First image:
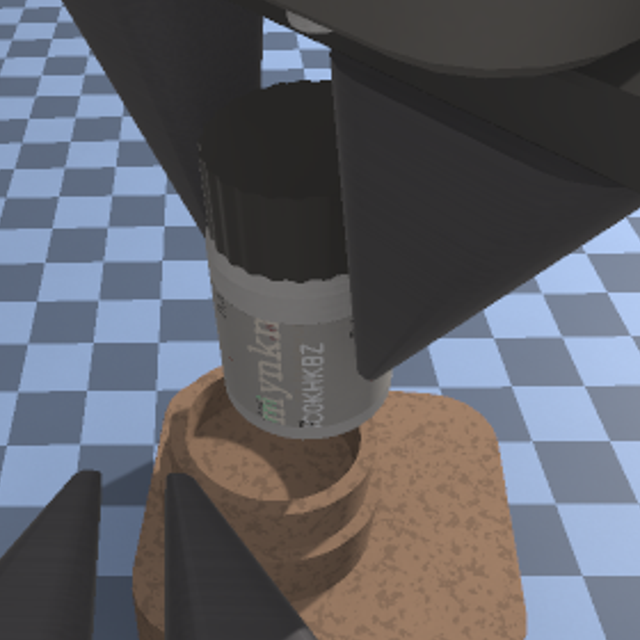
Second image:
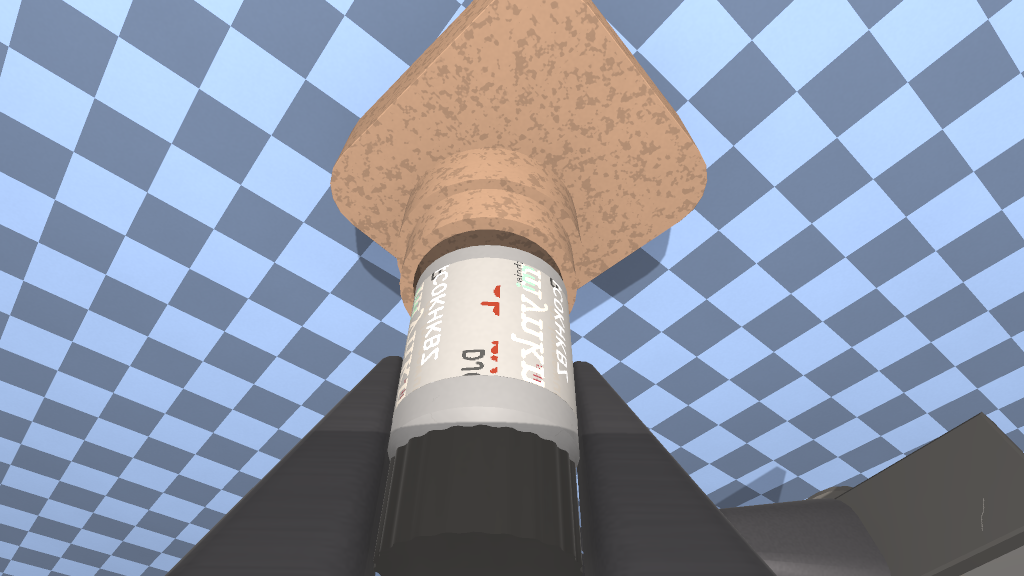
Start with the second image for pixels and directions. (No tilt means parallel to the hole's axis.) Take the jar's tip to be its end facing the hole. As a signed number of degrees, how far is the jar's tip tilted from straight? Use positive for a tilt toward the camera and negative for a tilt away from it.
+7°

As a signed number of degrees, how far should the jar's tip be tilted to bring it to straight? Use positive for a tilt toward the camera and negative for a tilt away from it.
-7°

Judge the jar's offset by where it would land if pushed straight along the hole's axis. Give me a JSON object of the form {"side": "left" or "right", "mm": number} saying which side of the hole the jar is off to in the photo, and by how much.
{"side": "right", "mm": 0.6}

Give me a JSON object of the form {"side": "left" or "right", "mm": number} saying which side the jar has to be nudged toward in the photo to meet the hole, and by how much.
{"side": "left", "mm": 0.6}

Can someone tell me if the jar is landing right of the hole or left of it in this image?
It's landing right of it.

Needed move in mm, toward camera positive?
-6.1 mm
